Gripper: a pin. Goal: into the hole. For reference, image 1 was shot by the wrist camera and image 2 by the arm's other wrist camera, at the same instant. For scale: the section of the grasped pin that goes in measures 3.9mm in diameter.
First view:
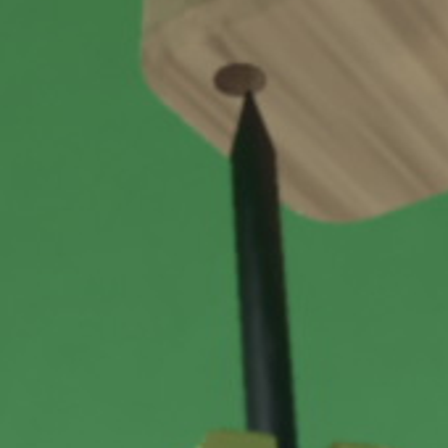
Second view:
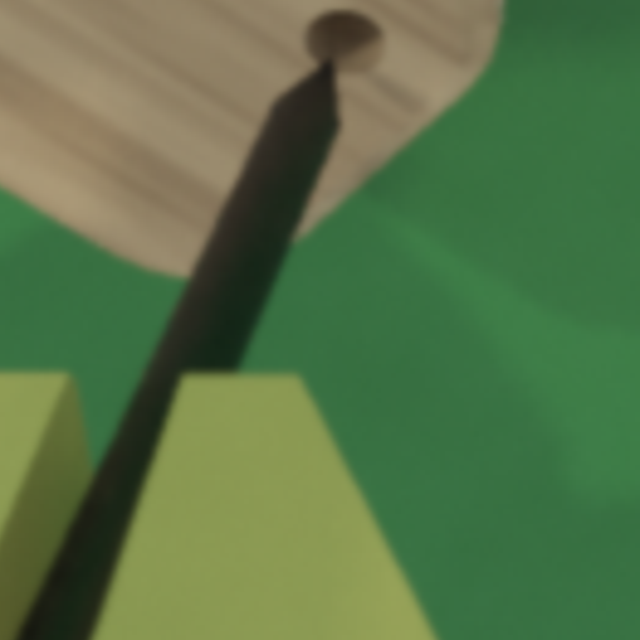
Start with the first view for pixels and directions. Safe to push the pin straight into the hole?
No. Tilt the pin's rear end 2 degrees to the left and 9 degrees toward the viewer, pivoting on its leading end. Move the pin 0.7 mm to the left. Then slide it straight in.
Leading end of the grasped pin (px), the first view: (248, 91)
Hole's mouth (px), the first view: (239, 80)
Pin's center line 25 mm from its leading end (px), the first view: (267, 376)
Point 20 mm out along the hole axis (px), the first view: (242, 283)
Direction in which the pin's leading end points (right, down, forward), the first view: [-0.07, -0.91, 0.41]
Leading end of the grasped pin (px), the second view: (330, 63)
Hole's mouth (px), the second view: (345, 42)
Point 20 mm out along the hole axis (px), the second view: (290, 302)
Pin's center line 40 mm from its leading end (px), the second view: (95, 585)
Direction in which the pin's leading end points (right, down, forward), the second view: [0.12, -0.42, 0.90]
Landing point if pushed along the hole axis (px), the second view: (333, 47)
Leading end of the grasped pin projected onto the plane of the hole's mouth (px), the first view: (248, 79)
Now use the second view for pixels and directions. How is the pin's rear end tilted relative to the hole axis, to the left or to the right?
Left
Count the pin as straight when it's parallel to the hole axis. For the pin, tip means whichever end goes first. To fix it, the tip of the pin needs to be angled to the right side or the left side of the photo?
It needs to be angled to the left side.
